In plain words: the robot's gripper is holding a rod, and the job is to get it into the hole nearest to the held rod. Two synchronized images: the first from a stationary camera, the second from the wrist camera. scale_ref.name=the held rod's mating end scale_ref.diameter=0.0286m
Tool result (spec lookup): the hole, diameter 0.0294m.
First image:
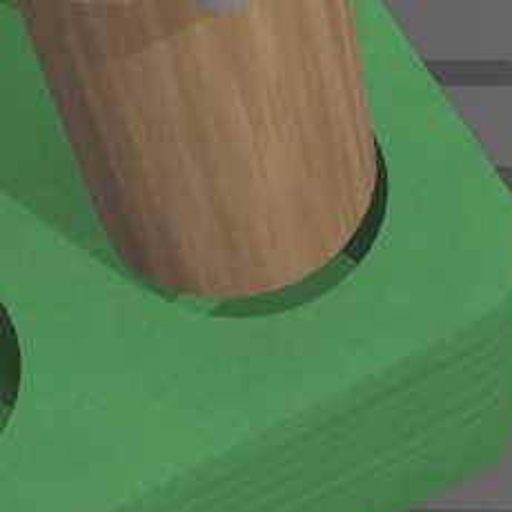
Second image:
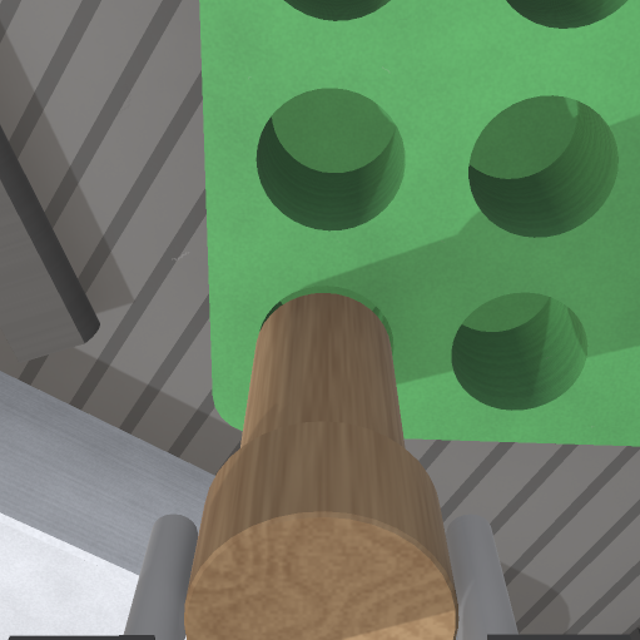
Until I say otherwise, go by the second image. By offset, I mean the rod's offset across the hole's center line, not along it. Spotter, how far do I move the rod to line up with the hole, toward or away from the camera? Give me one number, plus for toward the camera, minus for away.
-0.9 mm
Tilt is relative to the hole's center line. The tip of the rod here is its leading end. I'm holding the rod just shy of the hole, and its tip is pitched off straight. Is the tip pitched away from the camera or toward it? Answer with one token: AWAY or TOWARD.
AWAY
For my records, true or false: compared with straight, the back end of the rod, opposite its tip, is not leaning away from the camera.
True
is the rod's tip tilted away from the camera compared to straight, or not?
yes
